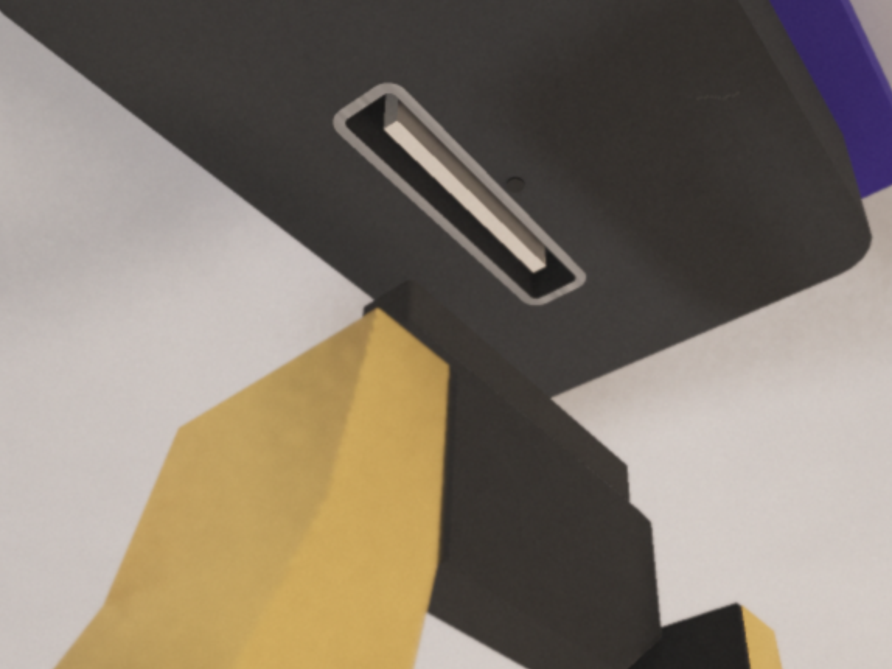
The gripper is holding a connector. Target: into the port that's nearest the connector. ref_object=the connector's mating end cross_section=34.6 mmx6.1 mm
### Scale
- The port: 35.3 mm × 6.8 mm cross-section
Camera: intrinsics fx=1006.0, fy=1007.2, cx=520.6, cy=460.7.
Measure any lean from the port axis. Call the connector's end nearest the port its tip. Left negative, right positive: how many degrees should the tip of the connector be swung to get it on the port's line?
-1.8°
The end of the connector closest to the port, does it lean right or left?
It leans right.
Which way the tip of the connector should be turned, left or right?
It should be turned to the left.
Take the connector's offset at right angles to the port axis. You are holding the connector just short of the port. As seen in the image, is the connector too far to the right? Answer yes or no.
Yes
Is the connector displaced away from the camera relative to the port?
No
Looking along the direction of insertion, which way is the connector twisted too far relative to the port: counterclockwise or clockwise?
counterclockwise
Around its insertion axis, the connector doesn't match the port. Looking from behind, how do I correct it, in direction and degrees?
Clockwise by 2.0°
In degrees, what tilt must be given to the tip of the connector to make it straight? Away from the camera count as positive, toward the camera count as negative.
-4.9°
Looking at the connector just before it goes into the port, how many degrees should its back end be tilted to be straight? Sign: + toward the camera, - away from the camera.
-4.9°
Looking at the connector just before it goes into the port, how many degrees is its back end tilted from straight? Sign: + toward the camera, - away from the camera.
+4.9°
